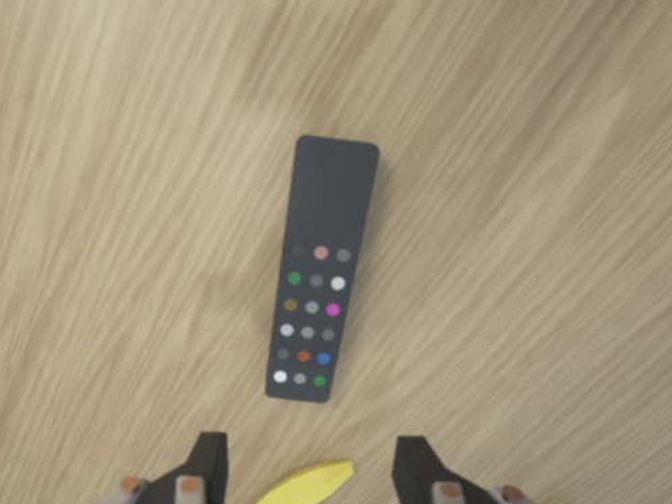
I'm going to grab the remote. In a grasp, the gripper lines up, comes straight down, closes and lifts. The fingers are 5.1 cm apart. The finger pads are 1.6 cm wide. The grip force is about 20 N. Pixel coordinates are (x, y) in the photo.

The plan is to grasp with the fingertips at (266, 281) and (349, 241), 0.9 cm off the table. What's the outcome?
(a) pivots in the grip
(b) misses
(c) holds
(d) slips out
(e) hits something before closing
e
